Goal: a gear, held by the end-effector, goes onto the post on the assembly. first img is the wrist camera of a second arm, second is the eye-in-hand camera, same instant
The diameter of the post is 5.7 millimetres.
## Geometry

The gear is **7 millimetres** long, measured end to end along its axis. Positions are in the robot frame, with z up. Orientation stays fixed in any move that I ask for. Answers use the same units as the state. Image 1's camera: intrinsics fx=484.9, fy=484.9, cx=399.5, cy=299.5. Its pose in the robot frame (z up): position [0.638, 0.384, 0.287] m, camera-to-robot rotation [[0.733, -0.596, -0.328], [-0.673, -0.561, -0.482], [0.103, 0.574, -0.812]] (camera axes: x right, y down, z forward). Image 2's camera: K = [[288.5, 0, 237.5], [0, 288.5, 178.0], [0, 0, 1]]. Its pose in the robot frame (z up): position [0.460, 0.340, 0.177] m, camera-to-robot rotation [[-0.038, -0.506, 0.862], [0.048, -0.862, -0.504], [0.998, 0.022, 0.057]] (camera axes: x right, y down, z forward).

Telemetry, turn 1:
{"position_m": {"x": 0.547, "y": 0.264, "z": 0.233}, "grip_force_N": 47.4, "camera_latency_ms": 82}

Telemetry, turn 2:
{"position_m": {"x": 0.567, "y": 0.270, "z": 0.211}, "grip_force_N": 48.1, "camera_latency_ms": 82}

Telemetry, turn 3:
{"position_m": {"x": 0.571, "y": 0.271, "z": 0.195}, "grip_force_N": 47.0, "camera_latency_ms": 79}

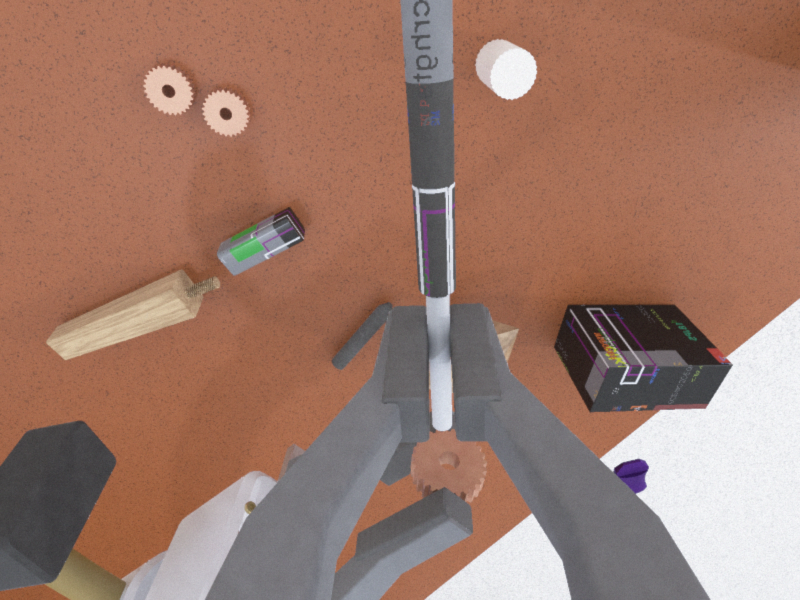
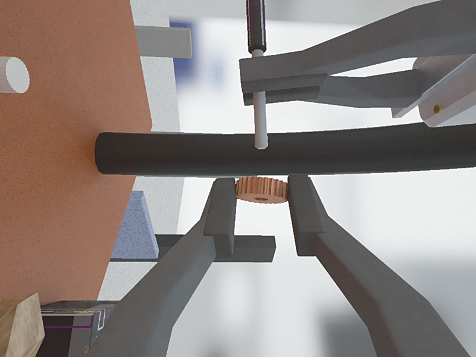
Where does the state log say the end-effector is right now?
{"x": 0.571, "y": 0.271, "z": 0.195}

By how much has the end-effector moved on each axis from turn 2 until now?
{"x": 0.004, "y": 0.001, "z": -0.016}

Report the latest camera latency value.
79 ms
